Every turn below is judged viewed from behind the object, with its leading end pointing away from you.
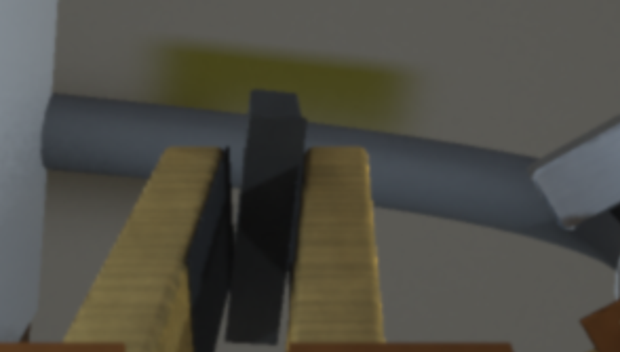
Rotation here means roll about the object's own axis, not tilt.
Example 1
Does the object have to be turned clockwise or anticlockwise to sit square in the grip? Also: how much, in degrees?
8.0 degrees anticlockwise

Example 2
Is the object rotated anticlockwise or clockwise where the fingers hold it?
Clockwise
